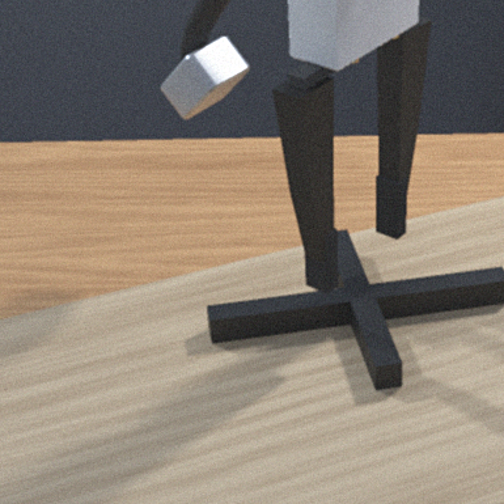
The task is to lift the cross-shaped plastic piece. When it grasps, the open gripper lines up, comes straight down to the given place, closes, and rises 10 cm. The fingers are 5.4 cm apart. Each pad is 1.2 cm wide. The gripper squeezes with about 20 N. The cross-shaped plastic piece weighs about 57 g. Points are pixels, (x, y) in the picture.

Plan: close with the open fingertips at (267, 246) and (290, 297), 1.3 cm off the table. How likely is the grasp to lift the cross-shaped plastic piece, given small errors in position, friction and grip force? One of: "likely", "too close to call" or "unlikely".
unlikely
